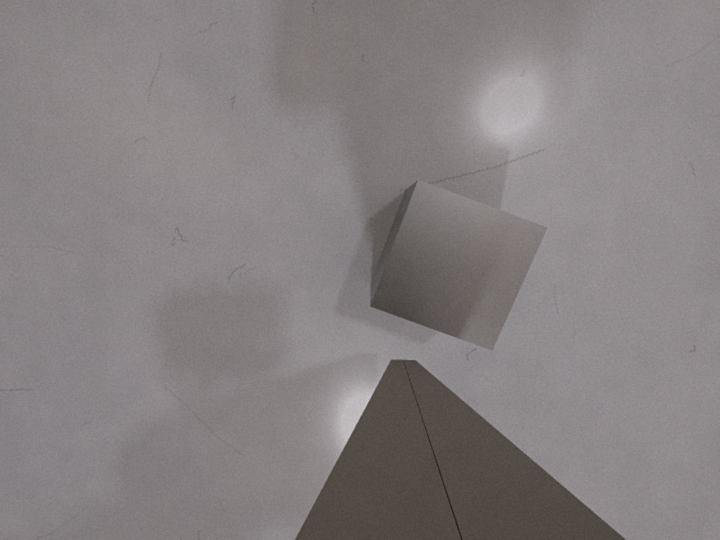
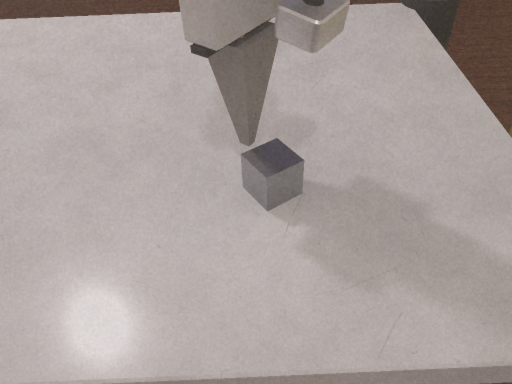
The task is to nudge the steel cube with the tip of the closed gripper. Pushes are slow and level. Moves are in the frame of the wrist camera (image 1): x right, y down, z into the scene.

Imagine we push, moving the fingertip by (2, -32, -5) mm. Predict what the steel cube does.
It slides, and turns clockwise by about 20° (seen from above).

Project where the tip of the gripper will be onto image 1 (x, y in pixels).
(412, 275)

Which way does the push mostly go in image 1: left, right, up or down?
up

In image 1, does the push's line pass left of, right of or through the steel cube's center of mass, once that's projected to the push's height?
Left of it
